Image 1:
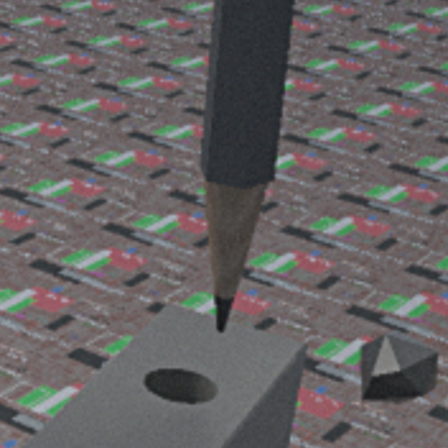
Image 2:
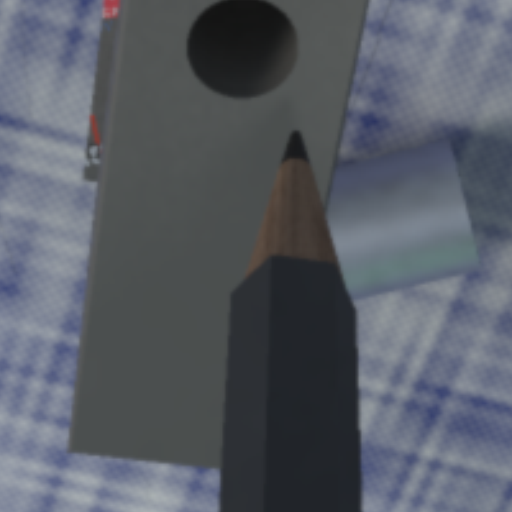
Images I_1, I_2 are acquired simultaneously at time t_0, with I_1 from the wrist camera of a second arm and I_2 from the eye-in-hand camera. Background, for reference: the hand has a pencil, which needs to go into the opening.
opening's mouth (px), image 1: (180, 385)
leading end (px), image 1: (220, 330)
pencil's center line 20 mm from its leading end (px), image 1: (234, 191)
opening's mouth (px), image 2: (242, 48)
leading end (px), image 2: (296, 135)
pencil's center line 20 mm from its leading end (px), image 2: (294, 281)
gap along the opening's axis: 10.7 mm
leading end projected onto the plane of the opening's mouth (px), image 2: (291, 78)
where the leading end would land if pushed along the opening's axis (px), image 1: (208, 403)

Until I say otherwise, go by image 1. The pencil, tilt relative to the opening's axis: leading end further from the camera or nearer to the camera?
further

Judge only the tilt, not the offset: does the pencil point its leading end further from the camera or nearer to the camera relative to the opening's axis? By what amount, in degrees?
further, 5 degrees

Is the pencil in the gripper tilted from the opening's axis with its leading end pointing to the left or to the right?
right

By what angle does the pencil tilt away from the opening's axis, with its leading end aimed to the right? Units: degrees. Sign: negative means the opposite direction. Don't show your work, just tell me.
3

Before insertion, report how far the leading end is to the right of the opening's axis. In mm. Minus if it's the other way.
3.9

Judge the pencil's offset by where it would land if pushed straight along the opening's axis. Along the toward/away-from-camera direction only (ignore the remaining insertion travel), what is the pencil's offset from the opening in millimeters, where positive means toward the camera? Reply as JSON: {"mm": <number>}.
{"mm": 3.5}

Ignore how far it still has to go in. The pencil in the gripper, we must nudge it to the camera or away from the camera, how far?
Away from the camera, 3.5 mm.
